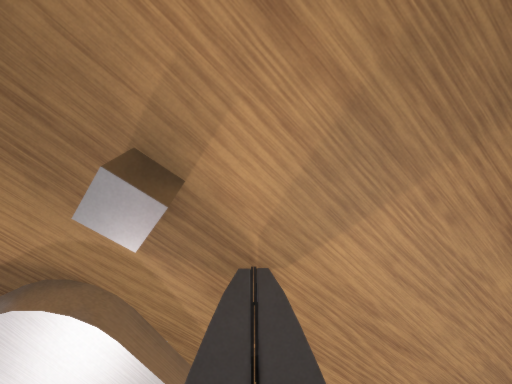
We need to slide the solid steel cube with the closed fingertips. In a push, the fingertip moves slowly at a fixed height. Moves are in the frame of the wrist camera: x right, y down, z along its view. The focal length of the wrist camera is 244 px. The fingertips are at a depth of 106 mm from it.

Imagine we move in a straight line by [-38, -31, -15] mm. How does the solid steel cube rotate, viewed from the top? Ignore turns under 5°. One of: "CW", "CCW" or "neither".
CW

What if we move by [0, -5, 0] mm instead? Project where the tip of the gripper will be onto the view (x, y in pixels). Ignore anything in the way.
[253, 269]
